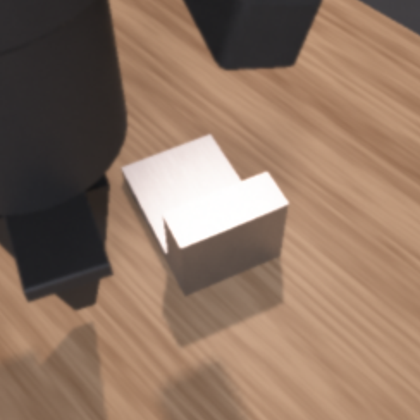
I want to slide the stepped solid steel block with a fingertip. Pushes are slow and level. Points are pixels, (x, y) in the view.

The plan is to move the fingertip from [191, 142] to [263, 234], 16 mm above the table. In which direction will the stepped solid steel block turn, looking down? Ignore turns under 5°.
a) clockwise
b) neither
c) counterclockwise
a
